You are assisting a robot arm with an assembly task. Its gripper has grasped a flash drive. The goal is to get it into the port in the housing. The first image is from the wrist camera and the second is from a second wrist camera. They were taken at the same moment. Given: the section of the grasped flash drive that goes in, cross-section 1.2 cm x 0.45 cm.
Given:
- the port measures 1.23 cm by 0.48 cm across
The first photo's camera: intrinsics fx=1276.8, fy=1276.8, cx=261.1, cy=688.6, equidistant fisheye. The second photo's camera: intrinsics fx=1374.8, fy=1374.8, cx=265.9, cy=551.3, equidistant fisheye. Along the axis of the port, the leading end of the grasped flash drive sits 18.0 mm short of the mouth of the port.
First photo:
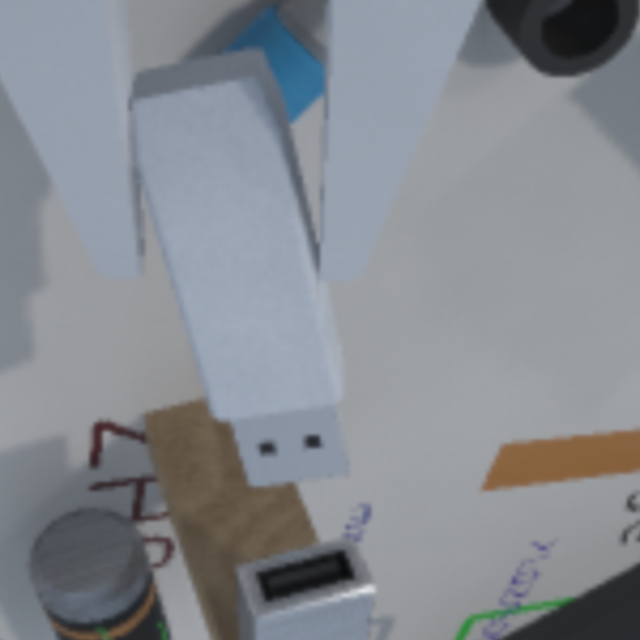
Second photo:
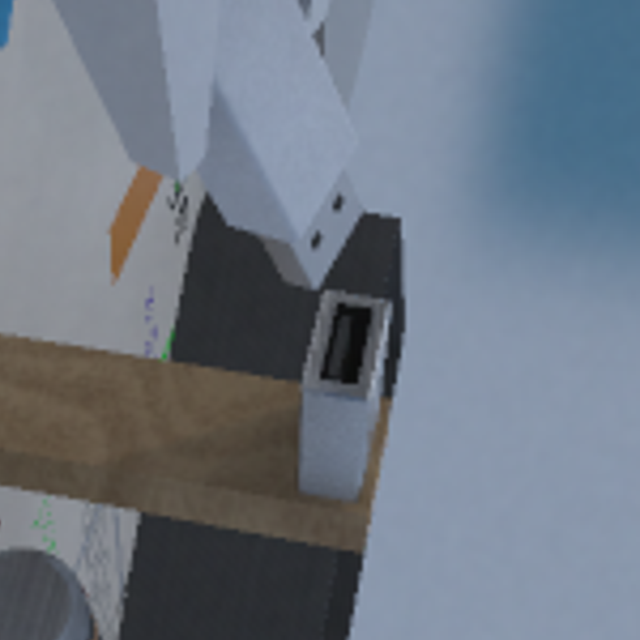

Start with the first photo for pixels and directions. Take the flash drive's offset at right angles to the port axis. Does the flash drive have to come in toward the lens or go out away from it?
in
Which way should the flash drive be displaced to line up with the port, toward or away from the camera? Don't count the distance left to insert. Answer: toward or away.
toward
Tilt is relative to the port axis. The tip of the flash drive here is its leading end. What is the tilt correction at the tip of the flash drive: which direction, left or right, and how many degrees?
Left, 13°
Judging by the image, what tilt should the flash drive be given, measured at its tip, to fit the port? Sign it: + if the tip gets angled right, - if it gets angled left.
-13°
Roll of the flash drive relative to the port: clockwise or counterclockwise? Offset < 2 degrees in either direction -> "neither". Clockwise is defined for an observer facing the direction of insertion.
clockwise
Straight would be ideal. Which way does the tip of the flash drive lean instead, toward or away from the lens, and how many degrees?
Toward the lens, 13°
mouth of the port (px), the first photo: (305, 575)
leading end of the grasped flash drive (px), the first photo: (300, 470)
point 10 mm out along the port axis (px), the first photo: (307, 531)
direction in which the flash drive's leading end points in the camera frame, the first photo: [0.21, 0.65, 0.73]
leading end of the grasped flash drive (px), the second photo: (324, 245)
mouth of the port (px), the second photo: (347, 343)
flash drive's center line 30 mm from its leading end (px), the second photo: (239, 75)
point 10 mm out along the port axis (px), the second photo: (350, 293)
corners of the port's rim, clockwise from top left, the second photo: (337, 302), (374, 308), (357, 385), (318, 379)
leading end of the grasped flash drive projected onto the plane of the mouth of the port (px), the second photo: (319, 338)
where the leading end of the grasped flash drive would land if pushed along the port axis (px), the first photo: (296, 554)
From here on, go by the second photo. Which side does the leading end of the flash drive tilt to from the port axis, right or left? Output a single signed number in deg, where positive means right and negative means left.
18
